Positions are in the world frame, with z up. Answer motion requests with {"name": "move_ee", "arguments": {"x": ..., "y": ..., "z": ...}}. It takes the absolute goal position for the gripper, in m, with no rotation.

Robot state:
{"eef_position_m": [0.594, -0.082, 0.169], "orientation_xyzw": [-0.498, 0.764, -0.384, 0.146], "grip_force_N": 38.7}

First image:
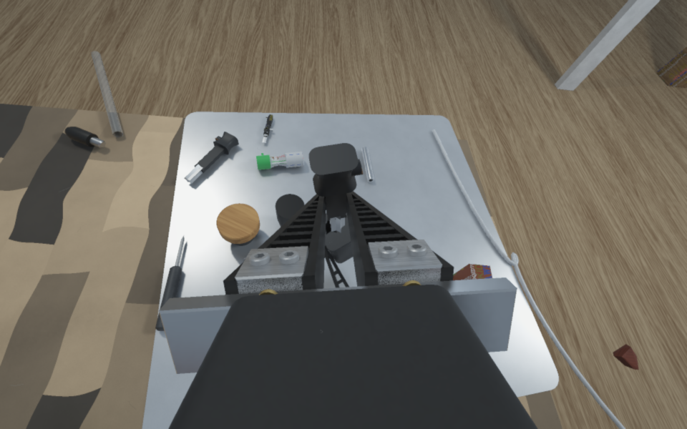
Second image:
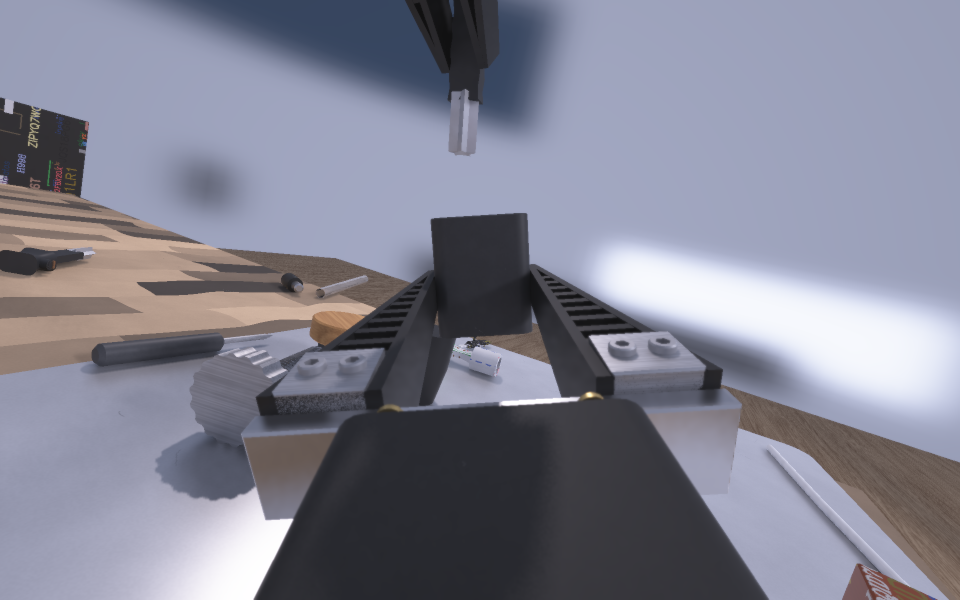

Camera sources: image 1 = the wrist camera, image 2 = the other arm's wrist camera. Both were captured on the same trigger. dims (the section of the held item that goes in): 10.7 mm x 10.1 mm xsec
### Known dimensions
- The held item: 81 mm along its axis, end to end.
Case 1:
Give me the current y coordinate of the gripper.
-0.082 m
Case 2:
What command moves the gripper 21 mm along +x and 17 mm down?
{"name": "move_ee", "arguments": {"x": 0.615, "y": -0.082, "z": 0.152}}
